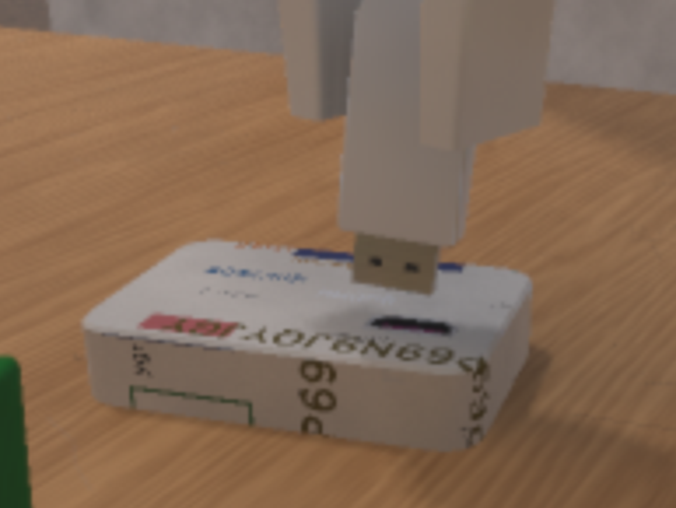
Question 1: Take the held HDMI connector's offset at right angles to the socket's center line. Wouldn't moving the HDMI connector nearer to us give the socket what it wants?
No
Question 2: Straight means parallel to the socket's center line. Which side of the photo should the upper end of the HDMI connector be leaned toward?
The left.
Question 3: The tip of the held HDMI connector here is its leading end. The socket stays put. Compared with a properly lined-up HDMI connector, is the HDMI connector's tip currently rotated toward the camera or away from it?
The tip is rotated 5° toward the camera.
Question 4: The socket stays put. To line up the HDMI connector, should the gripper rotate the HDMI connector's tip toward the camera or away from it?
Rotate the tip 5° away from the camera.
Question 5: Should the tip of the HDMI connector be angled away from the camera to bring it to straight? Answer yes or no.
yes
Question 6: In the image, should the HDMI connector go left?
No
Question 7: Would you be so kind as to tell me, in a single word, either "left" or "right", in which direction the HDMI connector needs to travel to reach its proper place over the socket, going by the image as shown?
right
